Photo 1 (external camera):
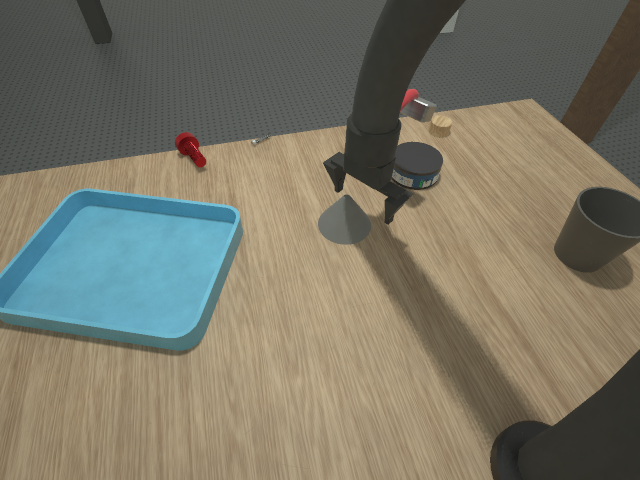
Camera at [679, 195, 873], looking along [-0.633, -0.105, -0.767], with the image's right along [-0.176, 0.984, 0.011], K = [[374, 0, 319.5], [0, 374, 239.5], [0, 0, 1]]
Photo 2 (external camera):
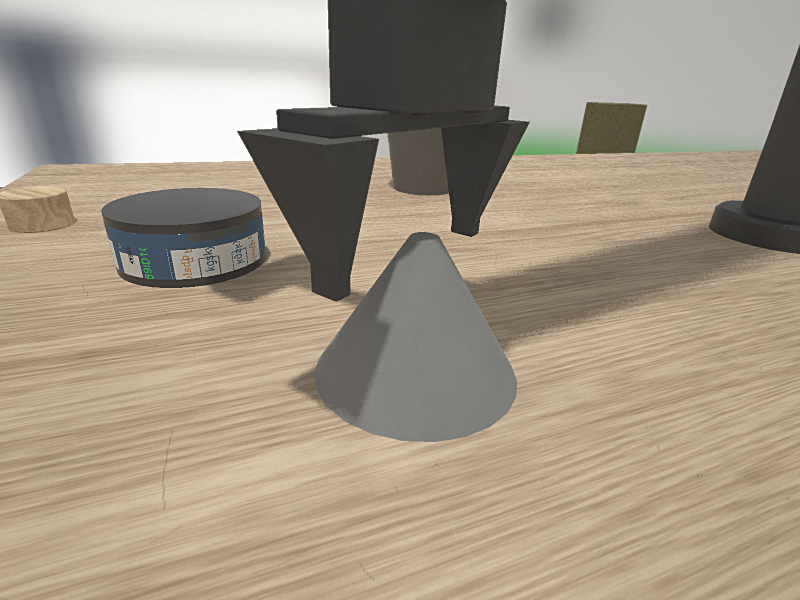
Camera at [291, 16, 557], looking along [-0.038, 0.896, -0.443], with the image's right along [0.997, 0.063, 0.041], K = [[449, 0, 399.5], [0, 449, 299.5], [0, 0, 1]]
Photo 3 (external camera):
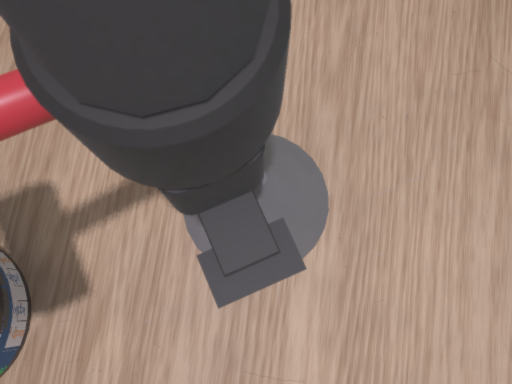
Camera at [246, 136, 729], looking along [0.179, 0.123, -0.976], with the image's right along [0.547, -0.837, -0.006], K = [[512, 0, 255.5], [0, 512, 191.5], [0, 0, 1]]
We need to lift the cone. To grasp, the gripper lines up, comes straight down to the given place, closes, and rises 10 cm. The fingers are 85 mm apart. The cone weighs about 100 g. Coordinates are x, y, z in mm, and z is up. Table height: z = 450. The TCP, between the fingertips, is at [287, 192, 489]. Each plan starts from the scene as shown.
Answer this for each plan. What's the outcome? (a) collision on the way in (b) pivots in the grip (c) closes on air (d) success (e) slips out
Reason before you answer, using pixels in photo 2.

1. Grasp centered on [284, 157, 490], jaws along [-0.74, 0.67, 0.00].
Open fingertips: [324, 256] and [499, 338]
Their height above the table: 40 mm
Way in: clear.
The fingers overlap it by 10 mm from their tips.
They meet a corner or a slope.
That's too steep for friction to hold.
Answer: e

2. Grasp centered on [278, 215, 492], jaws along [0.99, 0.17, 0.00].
Open fingertips: [300, 232] and [484, 233]
Their height above the table: 42 mm
Way in: clear.
Between the pads: nothing. They close 29 mm to the side of it.
Answer: c
